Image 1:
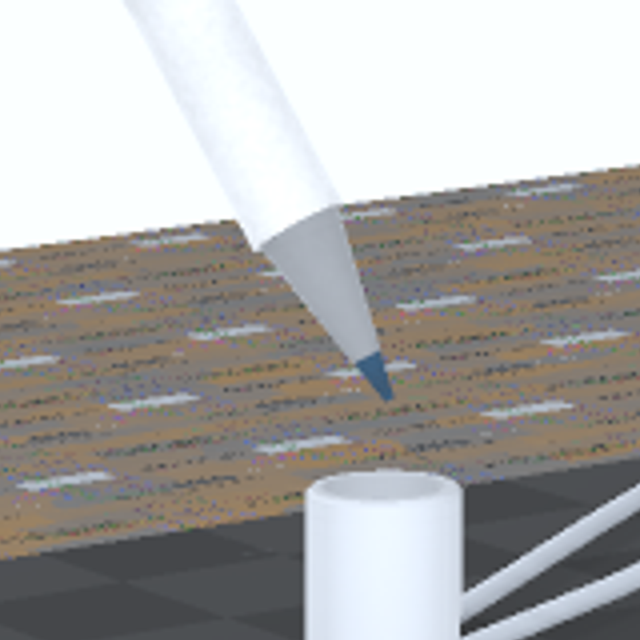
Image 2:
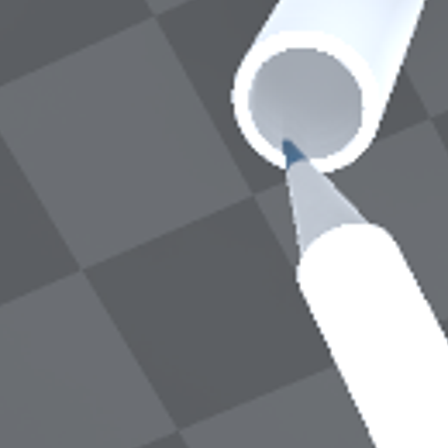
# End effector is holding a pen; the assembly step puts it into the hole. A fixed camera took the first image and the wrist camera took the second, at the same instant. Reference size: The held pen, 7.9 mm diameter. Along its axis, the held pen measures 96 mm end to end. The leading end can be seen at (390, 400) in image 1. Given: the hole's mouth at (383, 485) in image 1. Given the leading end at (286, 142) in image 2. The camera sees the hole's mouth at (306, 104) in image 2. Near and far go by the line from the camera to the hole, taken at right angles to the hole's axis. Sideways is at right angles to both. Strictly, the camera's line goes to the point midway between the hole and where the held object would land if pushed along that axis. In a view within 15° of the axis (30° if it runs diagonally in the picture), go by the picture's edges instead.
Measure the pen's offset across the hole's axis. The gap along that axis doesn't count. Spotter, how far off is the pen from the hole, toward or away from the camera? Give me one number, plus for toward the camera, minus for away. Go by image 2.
-1.4 mm
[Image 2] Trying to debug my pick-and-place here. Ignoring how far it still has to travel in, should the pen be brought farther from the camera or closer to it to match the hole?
Closer
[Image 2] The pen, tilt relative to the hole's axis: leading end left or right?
Left
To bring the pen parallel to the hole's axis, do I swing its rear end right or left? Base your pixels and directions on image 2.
Left
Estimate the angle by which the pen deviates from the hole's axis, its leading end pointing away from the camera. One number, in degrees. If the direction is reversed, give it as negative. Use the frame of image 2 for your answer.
-8
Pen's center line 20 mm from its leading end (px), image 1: (272, 177)
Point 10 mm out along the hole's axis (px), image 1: (384, 360)
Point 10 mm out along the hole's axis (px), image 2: (287, 142)
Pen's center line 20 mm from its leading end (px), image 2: (367, 303)
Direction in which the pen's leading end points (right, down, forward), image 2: [-0.40, -0.70, 0.59]
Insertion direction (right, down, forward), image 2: [0.00, -0.46, 0.89]
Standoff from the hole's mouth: 6.6 mm
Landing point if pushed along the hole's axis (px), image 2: (298, 117)
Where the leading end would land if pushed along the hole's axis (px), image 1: (389, 482)
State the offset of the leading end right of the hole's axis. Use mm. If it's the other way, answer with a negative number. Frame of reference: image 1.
+0.5
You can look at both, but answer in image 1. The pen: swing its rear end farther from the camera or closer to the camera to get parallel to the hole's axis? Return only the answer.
Closer
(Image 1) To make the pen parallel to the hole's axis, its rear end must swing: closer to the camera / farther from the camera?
Closer
